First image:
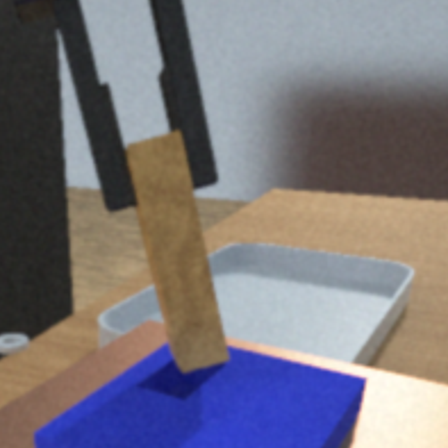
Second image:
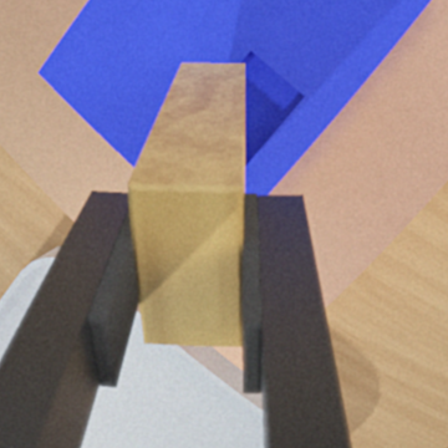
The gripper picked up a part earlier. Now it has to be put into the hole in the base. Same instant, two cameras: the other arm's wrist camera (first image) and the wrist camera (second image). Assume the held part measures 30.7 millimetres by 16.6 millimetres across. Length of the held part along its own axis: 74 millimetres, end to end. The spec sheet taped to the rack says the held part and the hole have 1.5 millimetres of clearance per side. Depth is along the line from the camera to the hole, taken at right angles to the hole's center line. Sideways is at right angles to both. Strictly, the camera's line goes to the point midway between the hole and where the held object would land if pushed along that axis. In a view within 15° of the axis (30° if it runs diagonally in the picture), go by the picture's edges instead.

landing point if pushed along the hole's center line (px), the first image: [197, 375]
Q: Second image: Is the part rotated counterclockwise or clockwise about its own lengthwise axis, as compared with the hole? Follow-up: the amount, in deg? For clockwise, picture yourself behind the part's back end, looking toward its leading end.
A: counterclockwise, 38°
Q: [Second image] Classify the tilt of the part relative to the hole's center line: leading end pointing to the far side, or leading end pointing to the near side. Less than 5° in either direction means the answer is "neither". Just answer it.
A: far side
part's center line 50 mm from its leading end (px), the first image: [165, 216]
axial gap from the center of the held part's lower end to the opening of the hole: 7 mm
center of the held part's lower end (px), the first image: [198, 357]
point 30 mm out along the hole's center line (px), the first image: [185, 295]
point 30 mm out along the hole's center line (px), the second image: [207, 137]
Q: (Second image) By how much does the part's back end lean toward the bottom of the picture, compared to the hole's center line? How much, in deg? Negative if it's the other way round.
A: 16
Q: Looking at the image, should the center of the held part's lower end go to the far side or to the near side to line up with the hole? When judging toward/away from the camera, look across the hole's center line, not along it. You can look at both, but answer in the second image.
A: near side
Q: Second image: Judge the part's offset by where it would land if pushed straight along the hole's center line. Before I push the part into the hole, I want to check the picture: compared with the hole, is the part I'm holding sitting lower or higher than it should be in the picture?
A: higher
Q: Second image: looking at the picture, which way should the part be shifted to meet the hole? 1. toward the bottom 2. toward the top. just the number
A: 1
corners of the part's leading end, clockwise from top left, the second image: [184, 64], [242, 65], [242, 168], [187, 167]
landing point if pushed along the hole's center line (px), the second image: [221, 114]
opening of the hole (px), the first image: [183, 374]
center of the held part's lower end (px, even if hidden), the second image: [214, 118]
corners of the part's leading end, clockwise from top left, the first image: [172, 353], [211, 343], [227, 361], [184, 373]
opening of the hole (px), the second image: [239, 119]
